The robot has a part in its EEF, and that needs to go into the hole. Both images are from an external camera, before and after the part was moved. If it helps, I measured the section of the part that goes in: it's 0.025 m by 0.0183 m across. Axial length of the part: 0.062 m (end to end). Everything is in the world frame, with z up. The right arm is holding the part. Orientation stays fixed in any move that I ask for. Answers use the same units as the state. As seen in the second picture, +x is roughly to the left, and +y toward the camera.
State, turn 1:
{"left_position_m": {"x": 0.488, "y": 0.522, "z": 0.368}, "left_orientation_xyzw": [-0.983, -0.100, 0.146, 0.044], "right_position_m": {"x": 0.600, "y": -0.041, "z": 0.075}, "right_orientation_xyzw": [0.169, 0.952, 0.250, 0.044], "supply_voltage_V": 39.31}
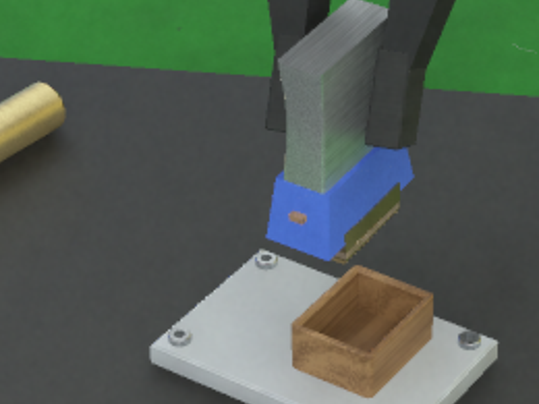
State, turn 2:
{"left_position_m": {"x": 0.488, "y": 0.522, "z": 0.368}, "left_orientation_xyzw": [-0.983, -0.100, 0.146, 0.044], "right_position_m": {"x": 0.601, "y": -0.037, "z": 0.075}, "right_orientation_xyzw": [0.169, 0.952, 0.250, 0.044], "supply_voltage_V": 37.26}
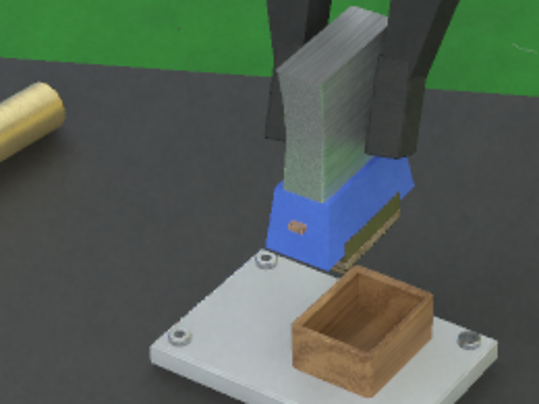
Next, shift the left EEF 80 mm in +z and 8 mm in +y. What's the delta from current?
{"x": 0.000, "y": 0.008, "z": 0.080}

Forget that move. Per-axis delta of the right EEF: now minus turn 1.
{"x": 0.001, "y": 0.004, "z": 0.000}
